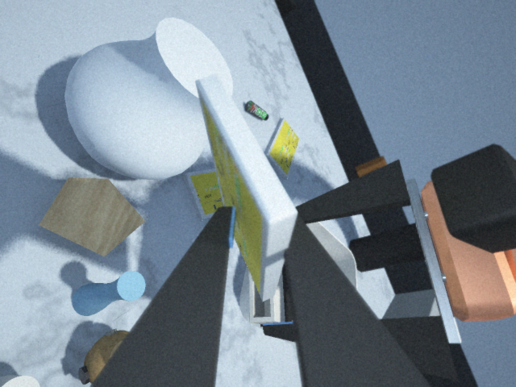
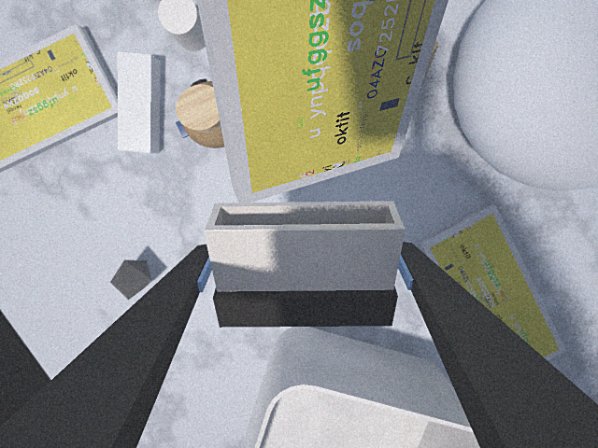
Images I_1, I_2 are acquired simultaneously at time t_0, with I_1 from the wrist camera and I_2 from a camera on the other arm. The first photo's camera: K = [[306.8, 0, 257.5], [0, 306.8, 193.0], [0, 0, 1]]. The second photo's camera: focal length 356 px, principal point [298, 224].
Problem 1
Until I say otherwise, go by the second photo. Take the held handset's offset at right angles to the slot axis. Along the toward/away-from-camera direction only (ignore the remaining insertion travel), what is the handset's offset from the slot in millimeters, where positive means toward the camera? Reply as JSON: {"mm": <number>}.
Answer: {"mm": -3.2}

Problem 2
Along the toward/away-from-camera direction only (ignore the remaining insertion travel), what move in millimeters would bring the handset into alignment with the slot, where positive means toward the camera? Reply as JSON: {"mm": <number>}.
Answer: {"mm": 3.2}

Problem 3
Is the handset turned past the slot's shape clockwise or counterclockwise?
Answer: counterclockwise

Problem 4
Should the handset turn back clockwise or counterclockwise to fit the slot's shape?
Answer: clockwise

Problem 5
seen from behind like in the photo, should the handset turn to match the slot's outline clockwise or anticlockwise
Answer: clockwise

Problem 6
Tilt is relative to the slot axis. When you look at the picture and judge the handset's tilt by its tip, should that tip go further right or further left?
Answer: The tip should go further right.

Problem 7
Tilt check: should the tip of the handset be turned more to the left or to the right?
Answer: right

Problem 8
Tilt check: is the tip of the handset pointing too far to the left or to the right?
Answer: left

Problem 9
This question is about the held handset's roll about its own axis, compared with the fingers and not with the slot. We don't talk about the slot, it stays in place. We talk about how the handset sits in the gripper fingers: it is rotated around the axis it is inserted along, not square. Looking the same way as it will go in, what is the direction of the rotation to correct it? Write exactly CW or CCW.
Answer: CW

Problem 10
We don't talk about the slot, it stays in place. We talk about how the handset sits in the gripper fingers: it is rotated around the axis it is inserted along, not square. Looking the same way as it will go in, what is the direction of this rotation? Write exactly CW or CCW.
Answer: CCW

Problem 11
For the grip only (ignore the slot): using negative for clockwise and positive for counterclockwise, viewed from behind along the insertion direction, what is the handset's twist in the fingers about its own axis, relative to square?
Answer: 24°

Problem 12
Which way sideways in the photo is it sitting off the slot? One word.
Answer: right

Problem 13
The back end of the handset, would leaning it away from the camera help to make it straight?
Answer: Yes

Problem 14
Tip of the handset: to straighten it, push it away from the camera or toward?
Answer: Toward
